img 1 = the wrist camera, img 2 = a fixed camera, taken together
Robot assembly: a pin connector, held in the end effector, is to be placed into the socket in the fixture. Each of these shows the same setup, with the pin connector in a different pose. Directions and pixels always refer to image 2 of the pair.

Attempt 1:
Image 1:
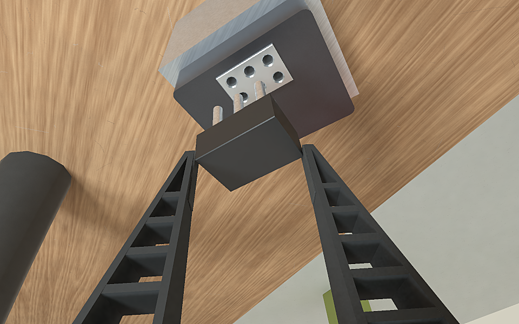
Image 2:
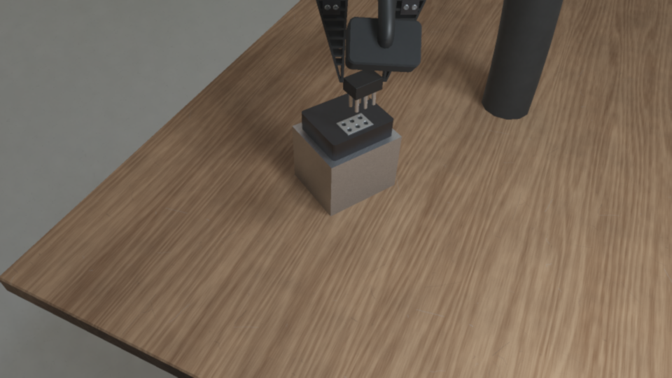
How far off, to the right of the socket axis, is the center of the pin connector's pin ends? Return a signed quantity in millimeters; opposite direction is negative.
6.9
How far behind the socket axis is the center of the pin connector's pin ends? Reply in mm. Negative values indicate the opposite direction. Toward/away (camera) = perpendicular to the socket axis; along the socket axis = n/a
-0.7
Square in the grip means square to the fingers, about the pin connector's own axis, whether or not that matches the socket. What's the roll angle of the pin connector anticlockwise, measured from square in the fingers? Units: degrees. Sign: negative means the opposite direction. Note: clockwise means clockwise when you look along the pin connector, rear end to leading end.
30

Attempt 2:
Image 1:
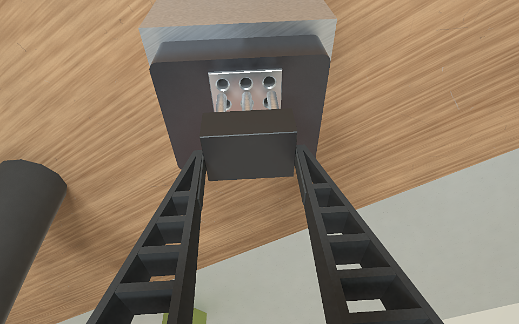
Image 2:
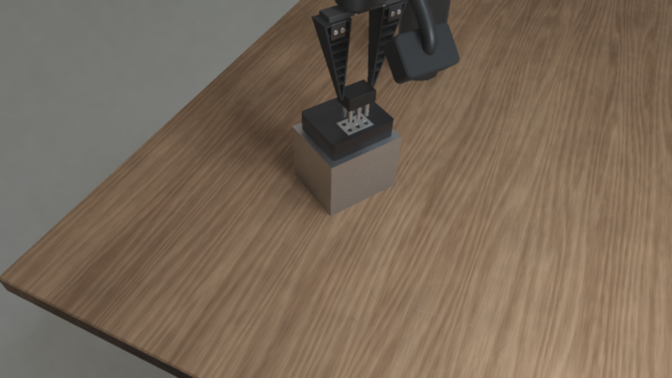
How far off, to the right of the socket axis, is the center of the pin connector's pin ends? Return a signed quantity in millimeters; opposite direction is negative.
0.0
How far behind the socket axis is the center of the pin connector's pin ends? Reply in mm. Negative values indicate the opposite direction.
0.0
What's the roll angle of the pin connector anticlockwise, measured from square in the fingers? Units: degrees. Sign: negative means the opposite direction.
0
